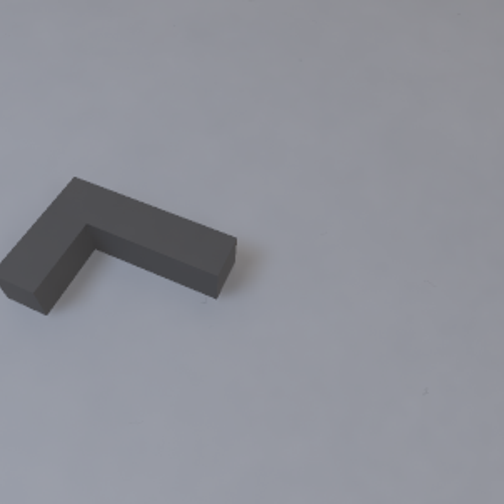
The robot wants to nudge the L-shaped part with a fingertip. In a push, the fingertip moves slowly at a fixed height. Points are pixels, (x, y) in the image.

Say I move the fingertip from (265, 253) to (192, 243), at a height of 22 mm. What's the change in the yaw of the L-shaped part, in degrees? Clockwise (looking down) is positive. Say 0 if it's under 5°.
0
